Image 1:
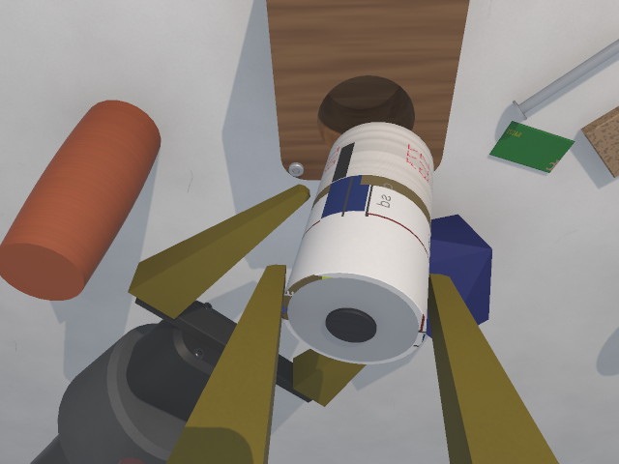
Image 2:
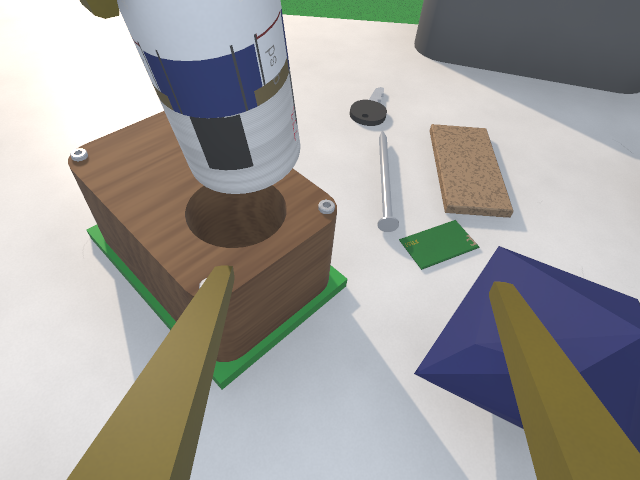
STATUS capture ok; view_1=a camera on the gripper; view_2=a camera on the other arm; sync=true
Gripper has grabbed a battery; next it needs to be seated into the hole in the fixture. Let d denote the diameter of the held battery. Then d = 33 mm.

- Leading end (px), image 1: (379, 168)
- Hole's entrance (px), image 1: (365, 121)
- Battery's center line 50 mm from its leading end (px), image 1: (358, 286)
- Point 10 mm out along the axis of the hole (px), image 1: (366, 136)
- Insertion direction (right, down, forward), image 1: [0.04, -0.68, 0.73]
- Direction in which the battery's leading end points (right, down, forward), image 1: [0.21, -0.67, 0.72]
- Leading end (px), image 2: (244, 151)
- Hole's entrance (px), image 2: (236, 209)
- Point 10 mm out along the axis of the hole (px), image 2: (233, 187)
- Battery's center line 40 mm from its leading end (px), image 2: (207, 20)
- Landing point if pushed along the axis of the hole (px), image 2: (250, 208)
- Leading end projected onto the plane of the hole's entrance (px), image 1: (375, 128)

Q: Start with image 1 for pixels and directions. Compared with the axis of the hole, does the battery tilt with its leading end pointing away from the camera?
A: Yes

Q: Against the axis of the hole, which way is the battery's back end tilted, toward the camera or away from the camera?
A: Toward

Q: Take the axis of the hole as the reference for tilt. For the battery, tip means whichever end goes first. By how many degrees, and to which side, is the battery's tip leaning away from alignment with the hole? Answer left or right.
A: 9 degrees, right

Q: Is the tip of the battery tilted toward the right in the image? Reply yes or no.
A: yes

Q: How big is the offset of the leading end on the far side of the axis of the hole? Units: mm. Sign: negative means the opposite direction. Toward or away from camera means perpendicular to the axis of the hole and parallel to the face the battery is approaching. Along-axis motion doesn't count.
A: 3.1

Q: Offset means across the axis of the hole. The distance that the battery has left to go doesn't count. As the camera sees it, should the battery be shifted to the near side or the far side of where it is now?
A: the near side
